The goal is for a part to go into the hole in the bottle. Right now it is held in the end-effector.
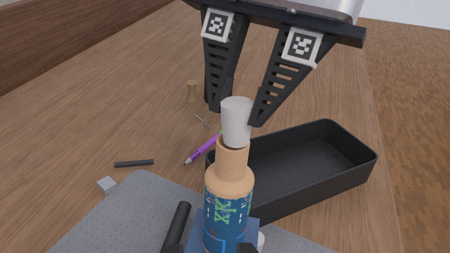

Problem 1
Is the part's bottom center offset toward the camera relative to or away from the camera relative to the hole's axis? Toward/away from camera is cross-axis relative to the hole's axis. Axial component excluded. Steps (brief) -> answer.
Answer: Bottom at (236, 140), hole at (233, 140)
Gap along the axis ≈ 3.7 mm
Pushed straight in, it lands at (235, 145)
Its miss has a component of 4.5 px toward the camera
Scale that way ≈ 0.99 px/mm
Offset = 4.5 / 0.99 = 4.5 mm
So: toward
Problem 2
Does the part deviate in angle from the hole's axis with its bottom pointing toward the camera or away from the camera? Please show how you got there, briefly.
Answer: Bottom at (236, 140)
20 mm back along its center line: (237, 112)
If it were straight, that would be at (239, 114)
The difference has a component of 1.8 px away from the camera
At about 0.94 px/mm, that's 1.8 / 0.94 = 1.9 mm
Its top leans asin(1.9 / 20) = 5° that way, so its bottom points toward the camera
So: toward
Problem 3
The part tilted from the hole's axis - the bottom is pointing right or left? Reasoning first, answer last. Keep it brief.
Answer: Bottom at (236, 140)
20 mm back along its center line: (237, 112)
If it were straight, that would be at (239, 114)
The difference has a component of 2.4 px left
At about 1.7 px/mm, that's 2.4 / 1.7 = 1.4 mm
Its top leans asin(1.4 / 20) = 4° that way, so its bottom points right
So: right
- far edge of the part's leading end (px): (237, 134)
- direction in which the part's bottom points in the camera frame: [0.00, 0.86, 0.51]
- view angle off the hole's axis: 51°
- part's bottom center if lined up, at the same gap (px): (233, 135)
